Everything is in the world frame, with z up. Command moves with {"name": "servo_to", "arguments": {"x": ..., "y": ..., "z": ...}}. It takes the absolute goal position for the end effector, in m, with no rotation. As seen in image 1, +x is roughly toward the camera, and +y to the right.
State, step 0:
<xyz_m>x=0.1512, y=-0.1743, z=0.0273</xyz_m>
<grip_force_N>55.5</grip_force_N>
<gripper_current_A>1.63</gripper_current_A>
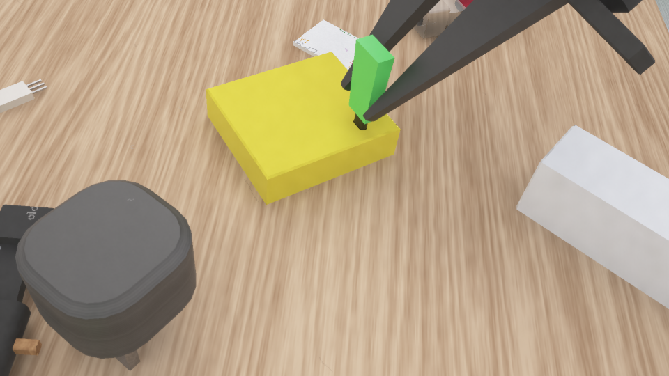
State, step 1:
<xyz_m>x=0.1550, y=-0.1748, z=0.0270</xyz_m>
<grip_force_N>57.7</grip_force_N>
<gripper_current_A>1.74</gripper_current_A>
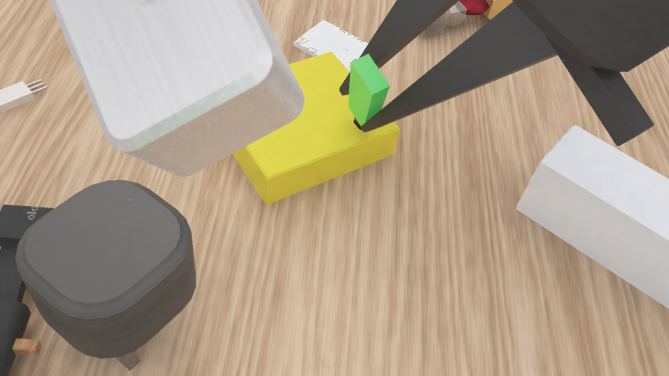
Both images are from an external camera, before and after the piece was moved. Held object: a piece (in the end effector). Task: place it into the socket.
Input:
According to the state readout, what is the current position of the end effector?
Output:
x=0.1550, y=-0.1748, z=0.0270
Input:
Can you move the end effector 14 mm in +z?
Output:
{"name": "servo_to", "arguments": {"x": 0.1550, "y": -0.1748, "z": 0.0410}}
